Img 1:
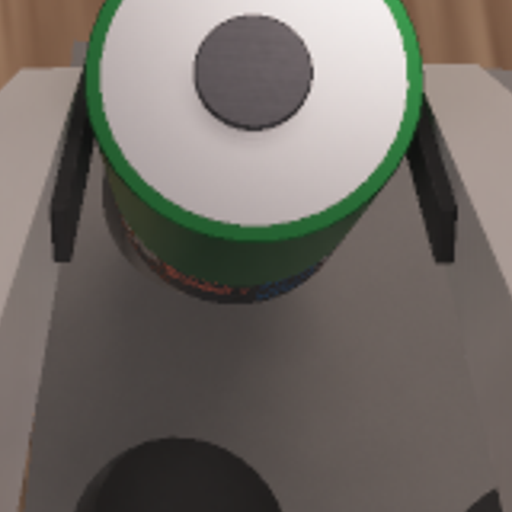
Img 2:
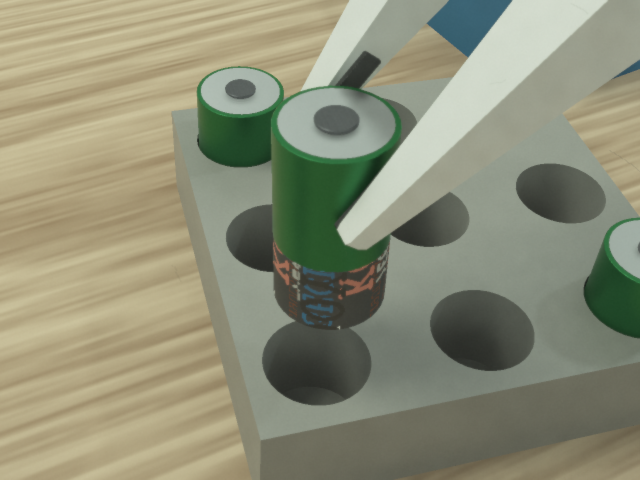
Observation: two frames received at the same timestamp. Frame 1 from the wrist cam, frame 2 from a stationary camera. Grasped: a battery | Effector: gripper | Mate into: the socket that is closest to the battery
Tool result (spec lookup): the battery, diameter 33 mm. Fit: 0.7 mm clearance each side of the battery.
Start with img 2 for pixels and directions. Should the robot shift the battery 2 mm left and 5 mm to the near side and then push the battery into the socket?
Yes. It's already straight, so go ahead.
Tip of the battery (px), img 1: (233, 187)
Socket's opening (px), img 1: (206, 190)
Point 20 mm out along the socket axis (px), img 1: (204, 169)
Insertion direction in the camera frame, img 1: [0.10, 0.23, 0.97]
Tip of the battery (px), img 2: (329, 288)
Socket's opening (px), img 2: (316, 360)
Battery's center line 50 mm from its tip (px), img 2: (334, 156)
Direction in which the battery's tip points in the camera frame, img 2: [-0.02, 0.72, 0.69]
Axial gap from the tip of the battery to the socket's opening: 28 mm
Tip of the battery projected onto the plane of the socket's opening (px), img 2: (323, 347)
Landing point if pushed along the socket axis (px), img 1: (233, 214)
